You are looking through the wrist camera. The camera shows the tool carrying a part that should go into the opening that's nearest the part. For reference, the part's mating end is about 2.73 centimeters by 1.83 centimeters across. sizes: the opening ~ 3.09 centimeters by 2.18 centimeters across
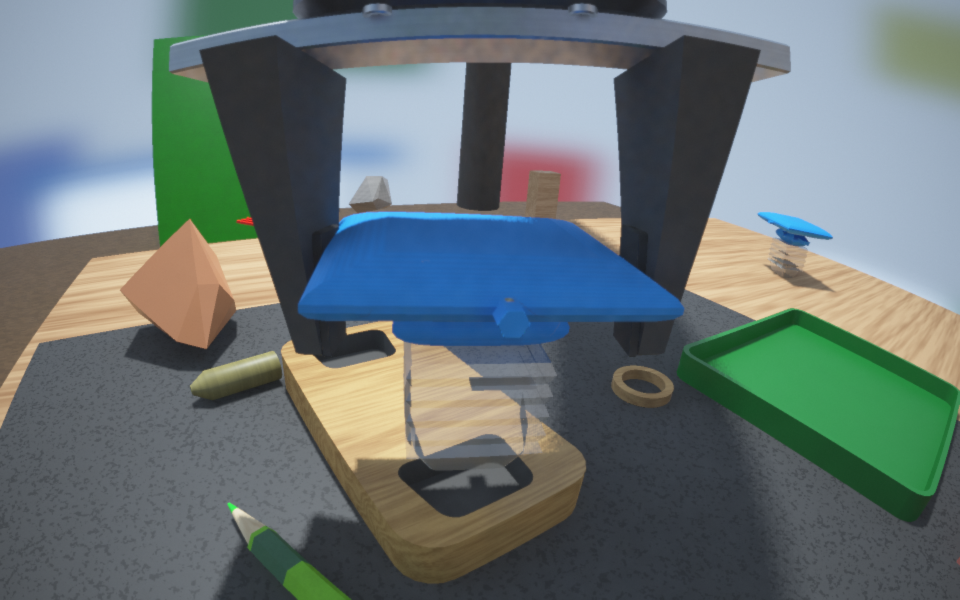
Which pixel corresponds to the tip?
(465, 449)
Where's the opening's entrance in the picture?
(470, 473)
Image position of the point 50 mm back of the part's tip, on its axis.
(482, 232)
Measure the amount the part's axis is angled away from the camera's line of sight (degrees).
50.1 degrees
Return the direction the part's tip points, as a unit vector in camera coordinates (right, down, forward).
[-0.08, 0.92, 0.37]
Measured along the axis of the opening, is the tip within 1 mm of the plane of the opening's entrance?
No
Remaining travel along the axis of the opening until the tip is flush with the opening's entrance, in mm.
9 mm
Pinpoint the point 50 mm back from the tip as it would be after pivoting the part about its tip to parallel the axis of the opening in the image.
(482, 232)
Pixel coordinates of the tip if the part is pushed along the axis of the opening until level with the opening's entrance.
(462, 476)
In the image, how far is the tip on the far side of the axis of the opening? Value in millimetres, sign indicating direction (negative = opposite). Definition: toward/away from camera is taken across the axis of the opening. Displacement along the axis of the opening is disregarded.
-1
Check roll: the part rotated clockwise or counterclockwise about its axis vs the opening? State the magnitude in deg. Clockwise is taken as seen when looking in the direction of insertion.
Clockwise, 26.7 degrees
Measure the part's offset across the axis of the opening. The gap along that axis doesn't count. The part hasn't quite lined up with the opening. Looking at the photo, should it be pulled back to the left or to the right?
It should be pulled back to the right.
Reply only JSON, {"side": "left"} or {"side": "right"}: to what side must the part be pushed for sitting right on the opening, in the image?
{"side": "right"}
